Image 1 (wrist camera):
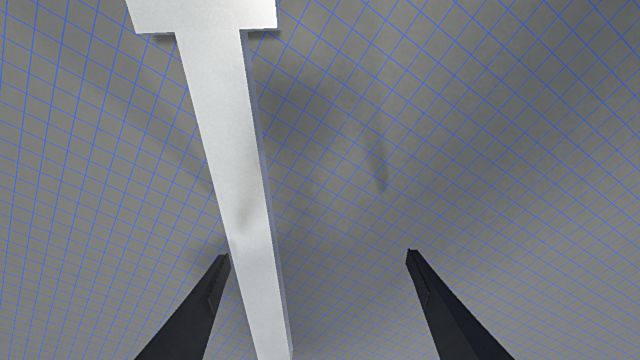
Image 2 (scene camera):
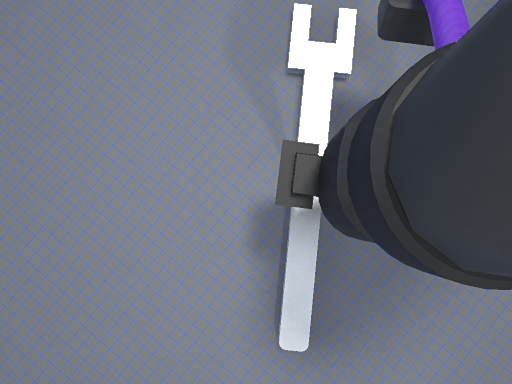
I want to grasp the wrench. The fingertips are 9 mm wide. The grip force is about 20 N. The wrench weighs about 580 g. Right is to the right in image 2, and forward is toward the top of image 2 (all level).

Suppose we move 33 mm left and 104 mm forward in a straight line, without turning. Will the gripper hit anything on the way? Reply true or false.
false
